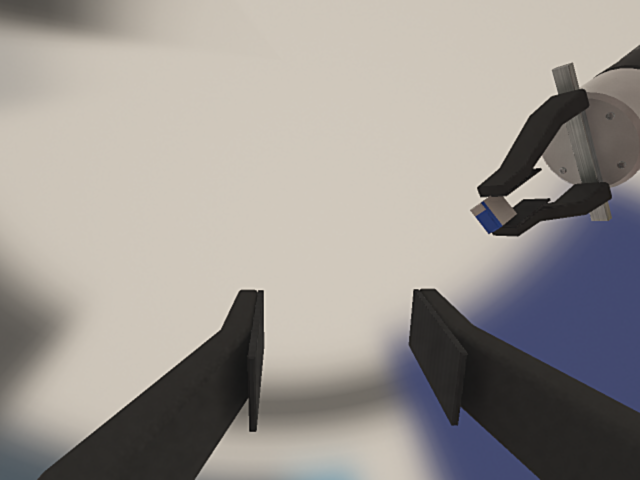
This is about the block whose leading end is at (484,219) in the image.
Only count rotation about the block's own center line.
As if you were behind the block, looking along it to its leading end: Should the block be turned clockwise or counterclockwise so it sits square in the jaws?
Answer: Counterclockwise
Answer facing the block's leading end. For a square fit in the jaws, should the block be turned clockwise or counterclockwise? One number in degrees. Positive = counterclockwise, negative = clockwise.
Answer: -25
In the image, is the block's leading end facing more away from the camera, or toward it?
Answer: Toward
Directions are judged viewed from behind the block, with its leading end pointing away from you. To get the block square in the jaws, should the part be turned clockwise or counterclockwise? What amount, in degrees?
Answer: Counterclockwise, 25°
